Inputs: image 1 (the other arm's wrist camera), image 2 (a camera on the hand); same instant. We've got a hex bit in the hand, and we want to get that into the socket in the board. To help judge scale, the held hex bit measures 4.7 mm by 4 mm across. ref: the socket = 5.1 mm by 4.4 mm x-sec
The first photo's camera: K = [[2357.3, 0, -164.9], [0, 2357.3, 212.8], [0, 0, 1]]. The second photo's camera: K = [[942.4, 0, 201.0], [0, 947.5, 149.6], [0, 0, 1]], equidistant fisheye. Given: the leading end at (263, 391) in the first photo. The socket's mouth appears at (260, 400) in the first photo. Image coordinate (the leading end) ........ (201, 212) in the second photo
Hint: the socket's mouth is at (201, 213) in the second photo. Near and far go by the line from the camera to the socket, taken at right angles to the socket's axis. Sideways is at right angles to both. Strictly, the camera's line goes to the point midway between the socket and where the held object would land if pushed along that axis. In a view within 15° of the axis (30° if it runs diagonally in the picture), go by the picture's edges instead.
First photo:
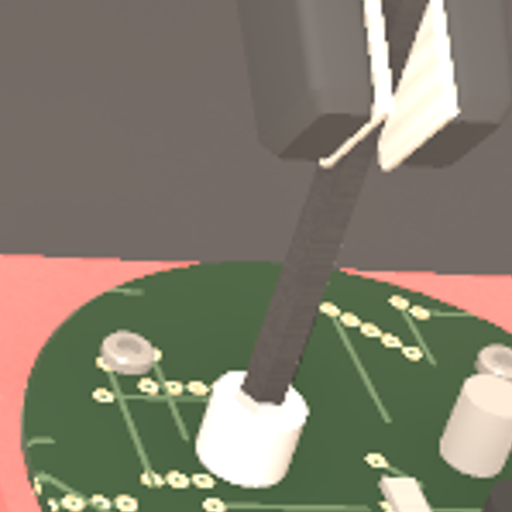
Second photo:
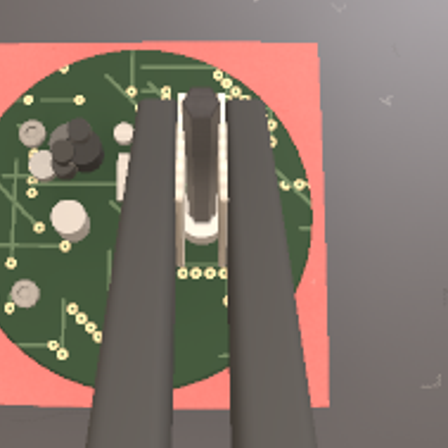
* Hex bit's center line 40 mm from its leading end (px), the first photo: (397, 14)
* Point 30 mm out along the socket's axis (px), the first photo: (356, 126)
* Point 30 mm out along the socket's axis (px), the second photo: (202, 166)
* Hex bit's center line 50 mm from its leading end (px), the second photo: (201, 120)
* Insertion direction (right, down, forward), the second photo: [0.00, 0.29, 0.96]
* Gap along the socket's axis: 1.0 mm
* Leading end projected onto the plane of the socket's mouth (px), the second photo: (201, 213)
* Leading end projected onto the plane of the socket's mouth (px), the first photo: (260, 400)

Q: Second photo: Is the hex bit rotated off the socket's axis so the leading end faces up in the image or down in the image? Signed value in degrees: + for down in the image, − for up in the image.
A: 0

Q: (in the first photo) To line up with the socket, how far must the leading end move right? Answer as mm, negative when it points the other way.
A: 0.0
